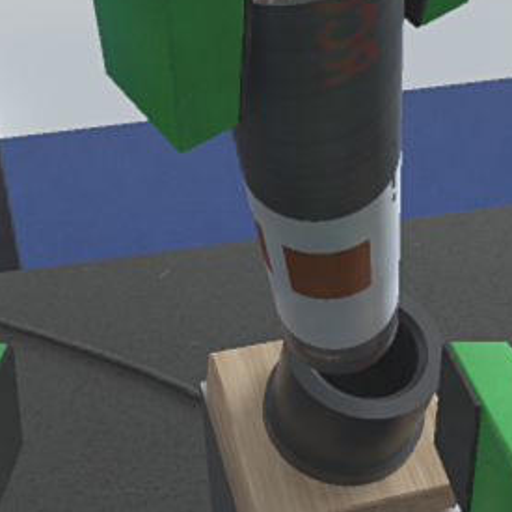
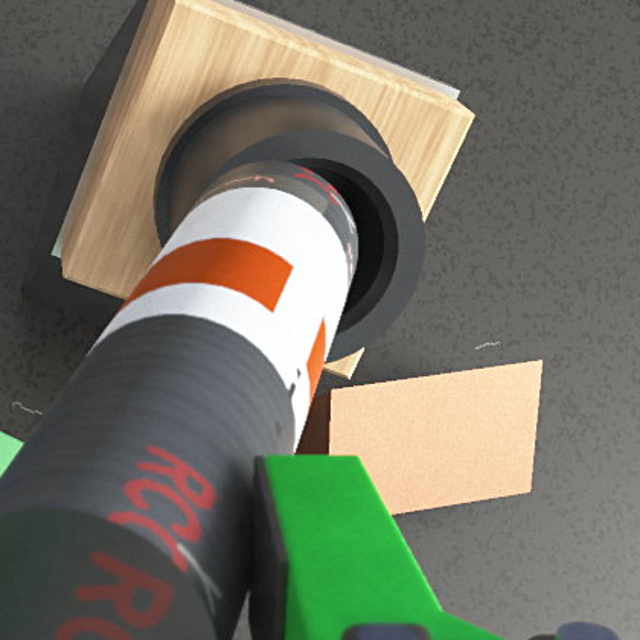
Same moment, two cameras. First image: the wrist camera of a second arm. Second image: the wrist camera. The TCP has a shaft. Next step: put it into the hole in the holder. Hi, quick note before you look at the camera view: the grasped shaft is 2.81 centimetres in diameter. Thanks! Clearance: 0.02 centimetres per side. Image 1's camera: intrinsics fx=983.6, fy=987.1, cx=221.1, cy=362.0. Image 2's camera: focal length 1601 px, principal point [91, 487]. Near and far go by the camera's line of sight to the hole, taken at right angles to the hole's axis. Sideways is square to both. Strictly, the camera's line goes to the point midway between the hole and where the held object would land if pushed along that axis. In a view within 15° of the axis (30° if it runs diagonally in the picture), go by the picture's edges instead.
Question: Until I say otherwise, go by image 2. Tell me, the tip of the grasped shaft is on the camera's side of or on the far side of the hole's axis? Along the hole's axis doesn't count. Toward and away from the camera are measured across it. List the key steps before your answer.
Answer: Image 2: tip at [270, 246], hole at [303, 252]
Image 1: tip at [339, 320], hole at [365, 346]
Let g be the gap along the axis, d the offset away from image 2's camera, and s the offset to the right in image 2
s ≈ -4.2 mm
In image 2 it looks -3.5 mm out along the axis: 0.33 g + 0.94 d + 0.02 s = -3.5
In image 1 it looks 3.9 mm out along the axis: 0.57 g - 0.04 d + 0.82 s = 3.9
Solving: g = 12.3 mm, d = -8.0 mm
So: Camera's side
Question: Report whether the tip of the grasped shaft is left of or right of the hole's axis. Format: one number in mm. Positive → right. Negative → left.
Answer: -4.2
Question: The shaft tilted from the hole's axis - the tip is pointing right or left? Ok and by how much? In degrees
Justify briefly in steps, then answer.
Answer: Tip at [270, 246]
50 mm back along its center line: [216, 353]
If it were straight, that would be at [325, 351]
The difference has a component of 95.5 px left
At about 7.53 px/mm, that's 95.5 / 7.53 = 12.7 mm
Its rear end leans asin(12.7 / 50) = 15° that way, so its tip points right
So: Right, 15°
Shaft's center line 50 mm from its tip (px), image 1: [327, 220]
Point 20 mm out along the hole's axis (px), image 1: [381, 301]
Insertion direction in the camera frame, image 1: [-0.07, 0.52, 0.85]
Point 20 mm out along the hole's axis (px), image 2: [324, 288]
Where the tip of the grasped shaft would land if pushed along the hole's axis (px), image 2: [260, 226]
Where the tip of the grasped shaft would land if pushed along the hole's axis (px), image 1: [331, 347]
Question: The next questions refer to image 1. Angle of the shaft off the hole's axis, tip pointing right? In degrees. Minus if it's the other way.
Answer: 9
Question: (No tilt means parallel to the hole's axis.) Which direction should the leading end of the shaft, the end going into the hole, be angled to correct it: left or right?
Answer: left
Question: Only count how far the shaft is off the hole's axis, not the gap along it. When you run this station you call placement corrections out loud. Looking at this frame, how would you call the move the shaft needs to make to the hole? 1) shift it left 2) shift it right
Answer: 2
